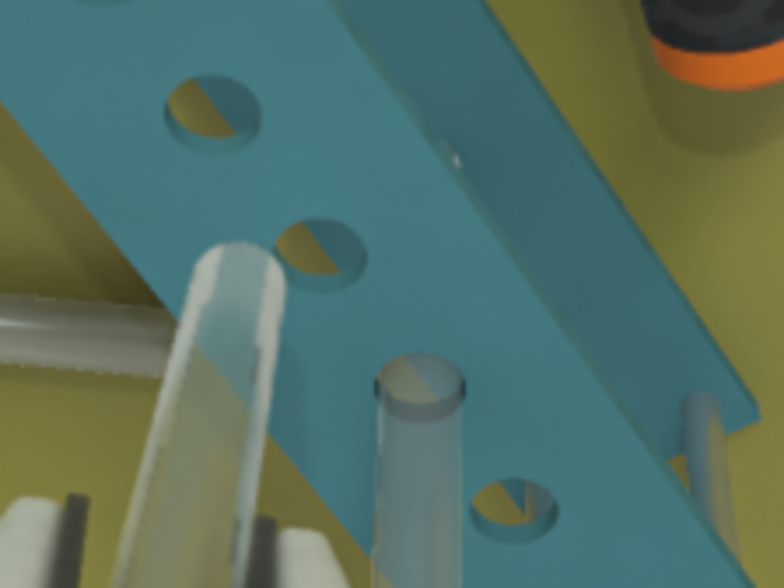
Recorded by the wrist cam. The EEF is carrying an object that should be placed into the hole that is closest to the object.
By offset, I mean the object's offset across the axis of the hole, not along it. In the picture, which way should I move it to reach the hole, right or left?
left
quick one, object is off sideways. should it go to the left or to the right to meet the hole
to the left
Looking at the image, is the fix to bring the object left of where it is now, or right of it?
The fix is to bring it left.
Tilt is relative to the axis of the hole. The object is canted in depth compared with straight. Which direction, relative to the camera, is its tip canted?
Away from the camera
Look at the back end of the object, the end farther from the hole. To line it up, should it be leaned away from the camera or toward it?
Away
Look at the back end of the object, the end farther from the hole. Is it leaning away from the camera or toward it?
Toward it
